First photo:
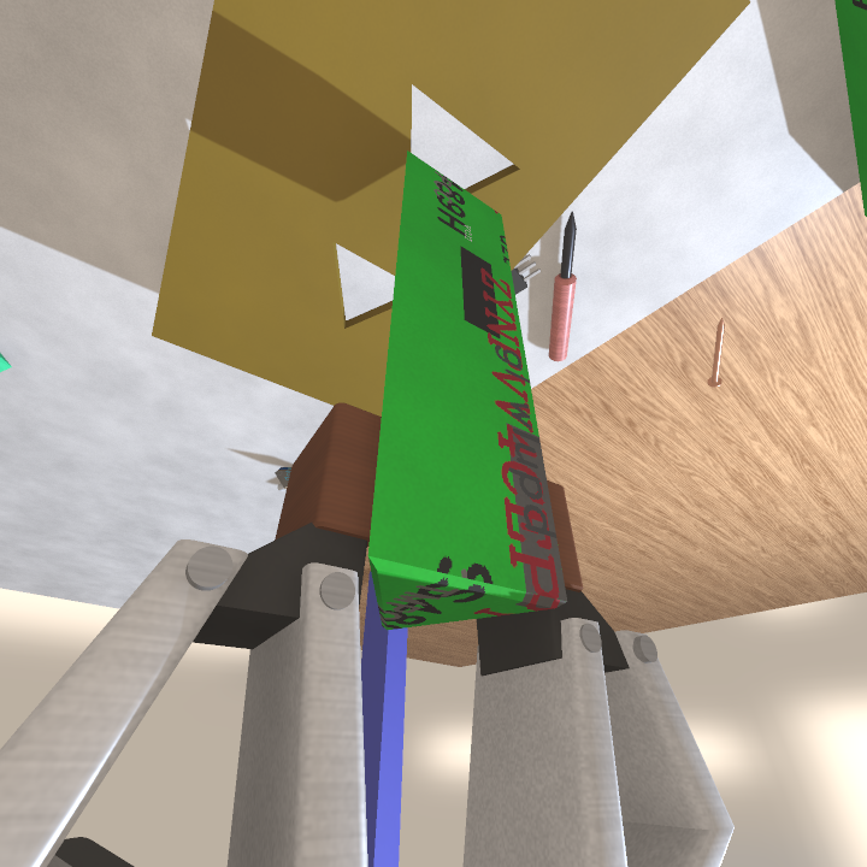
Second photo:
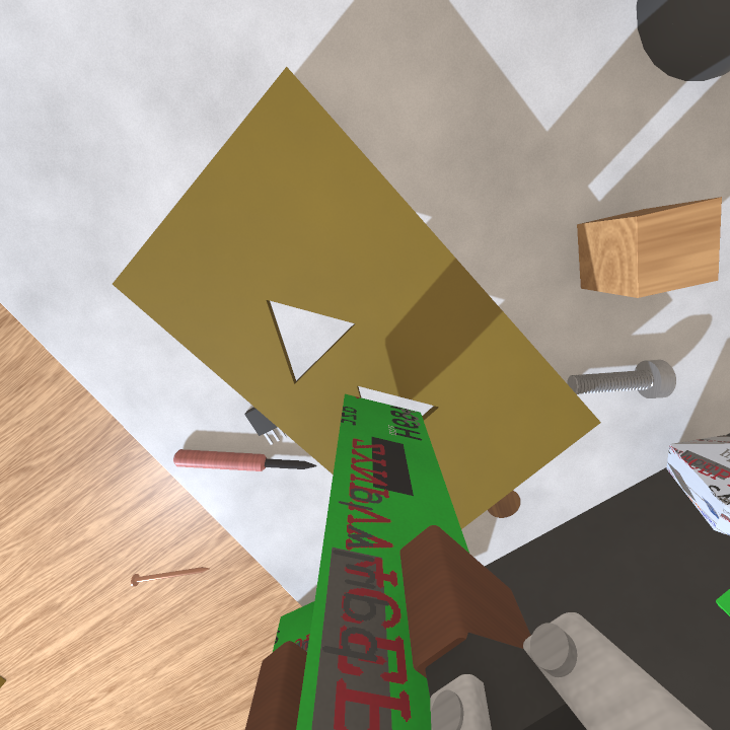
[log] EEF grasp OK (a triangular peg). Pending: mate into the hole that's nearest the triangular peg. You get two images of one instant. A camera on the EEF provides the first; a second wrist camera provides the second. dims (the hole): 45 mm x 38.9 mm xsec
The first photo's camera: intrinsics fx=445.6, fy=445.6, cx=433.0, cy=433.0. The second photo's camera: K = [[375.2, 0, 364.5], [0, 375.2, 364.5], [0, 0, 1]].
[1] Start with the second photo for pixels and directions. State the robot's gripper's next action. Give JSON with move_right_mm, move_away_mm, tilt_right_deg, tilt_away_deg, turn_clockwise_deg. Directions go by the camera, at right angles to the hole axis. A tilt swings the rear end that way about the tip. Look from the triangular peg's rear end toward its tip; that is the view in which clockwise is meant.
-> {"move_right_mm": 7.6, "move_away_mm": 5.7, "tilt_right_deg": 0, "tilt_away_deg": 0, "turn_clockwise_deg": 1}
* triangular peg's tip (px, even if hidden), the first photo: [439, 210]
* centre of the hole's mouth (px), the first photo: [447, 164]
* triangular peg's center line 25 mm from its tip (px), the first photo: [439, 249]
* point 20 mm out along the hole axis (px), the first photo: [448, 191]
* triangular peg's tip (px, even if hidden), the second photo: [376, 422]
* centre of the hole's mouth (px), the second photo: [391, 418]
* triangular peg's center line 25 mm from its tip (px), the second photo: [378, 447]
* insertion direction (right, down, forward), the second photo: [0.00, -0.29, 0.96]
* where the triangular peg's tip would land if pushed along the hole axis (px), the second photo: [376, 410]
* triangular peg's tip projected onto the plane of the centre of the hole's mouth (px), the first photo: [438, 190]
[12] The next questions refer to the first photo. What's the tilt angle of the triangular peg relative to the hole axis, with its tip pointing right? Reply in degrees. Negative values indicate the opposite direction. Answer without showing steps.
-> 0
